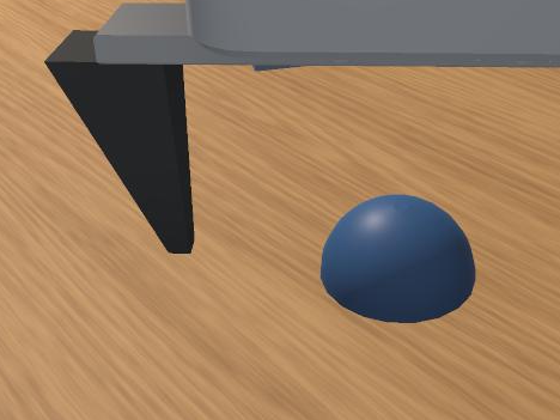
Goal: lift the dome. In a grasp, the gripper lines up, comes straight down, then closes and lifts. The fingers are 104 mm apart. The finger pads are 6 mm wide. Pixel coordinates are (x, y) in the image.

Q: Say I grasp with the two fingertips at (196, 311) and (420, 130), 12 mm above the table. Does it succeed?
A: No
